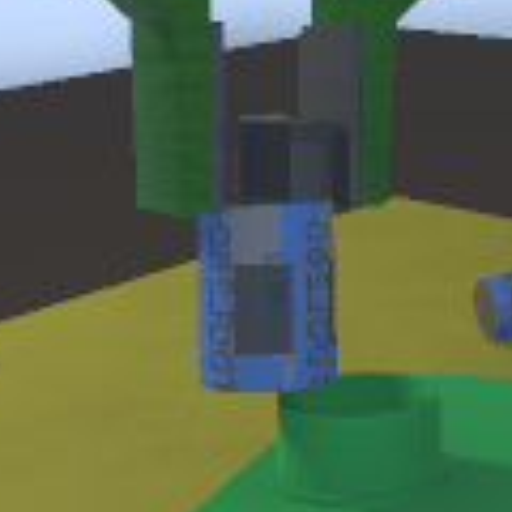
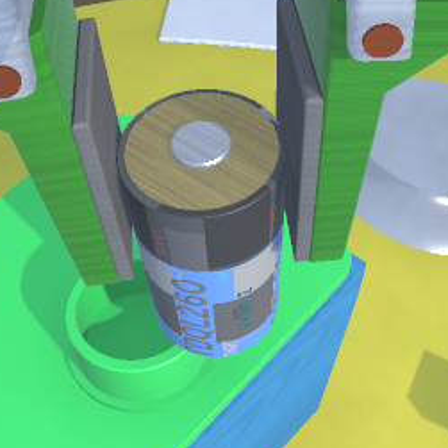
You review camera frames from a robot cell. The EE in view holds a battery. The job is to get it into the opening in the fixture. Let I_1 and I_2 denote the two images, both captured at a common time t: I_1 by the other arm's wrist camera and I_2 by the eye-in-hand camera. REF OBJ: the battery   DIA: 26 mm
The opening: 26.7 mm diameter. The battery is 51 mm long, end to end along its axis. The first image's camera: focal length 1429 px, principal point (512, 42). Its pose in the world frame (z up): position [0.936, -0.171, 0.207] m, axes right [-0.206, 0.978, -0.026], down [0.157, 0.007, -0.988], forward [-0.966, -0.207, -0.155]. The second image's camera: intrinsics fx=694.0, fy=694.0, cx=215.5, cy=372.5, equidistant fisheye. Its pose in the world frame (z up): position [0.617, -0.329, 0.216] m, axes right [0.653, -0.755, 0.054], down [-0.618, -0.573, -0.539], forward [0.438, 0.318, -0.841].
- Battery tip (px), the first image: (268, 381)
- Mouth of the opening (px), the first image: (359, 393)
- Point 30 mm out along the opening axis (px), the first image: (357, 242)
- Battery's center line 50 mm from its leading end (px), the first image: (264, 121)
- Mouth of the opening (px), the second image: (134, 307)
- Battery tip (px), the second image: (216, 301)
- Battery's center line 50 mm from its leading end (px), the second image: (201, 147)
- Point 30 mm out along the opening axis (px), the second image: (116, 218)
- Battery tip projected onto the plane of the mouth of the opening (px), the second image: (216, 312)
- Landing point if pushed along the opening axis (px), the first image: (269, 404)

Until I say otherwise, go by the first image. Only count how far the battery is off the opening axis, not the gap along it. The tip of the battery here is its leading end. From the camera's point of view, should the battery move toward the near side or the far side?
Toward the far side.

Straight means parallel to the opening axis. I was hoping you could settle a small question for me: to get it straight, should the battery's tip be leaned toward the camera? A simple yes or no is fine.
No

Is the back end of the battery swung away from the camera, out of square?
Yes

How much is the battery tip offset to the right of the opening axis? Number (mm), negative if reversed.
-17.5
